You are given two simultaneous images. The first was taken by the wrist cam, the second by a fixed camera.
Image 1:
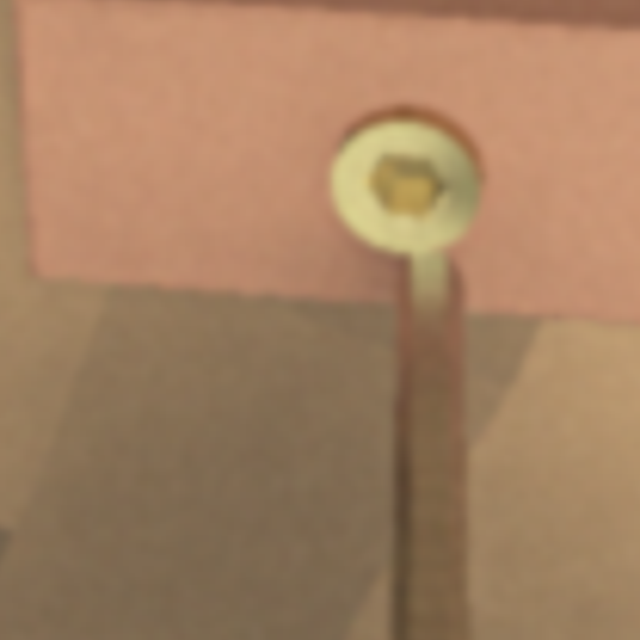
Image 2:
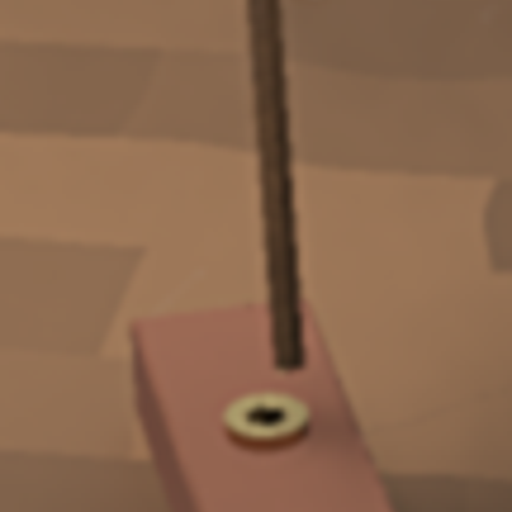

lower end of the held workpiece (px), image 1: (430, 274)
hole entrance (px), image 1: (405, 188)
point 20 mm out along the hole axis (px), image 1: (348, 388)
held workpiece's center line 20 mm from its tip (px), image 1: (430, 488)
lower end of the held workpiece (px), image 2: (289, 367)
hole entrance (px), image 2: (266, 415)
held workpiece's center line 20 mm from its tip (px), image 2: (276, 184)
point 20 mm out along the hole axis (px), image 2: (259, 244)
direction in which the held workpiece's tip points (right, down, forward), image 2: [0.09, 0.89, 0.44]
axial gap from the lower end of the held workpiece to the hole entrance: 0.42 cm
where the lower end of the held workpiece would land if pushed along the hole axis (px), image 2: (290, 402)
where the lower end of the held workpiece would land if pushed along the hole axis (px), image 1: (440, 235)
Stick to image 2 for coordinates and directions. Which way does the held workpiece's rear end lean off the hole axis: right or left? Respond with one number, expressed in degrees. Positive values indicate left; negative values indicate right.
2
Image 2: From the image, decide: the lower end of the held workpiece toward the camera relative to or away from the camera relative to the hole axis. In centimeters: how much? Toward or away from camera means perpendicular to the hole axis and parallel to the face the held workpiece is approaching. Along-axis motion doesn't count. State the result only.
0.25 cm away
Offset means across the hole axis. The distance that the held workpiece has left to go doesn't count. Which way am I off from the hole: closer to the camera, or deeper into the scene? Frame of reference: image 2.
Deeper into the scene.
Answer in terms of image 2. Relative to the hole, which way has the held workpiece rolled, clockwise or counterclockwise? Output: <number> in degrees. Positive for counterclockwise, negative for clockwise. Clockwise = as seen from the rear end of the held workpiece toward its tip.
0
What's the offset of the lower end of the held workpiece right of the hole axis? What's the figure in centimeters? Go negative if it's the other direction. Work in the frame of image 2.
0.26
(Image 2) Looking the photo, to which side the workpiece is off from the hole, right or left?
Right
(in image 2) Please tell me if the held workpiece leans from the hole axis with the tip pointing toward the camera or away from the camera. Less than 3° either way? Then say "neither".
toward
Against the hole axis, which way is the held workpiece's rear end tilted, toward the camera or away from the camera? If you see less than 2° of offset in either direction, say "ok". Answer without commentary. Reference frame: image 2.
away
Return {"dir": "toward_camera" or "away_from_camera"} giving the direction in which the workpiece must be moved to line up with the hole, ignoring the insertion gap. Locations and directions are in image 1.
{"dir": "toward_camera"}
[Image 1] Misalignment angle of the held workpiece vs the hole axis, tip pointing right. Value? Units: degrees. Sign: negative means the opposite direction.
-8
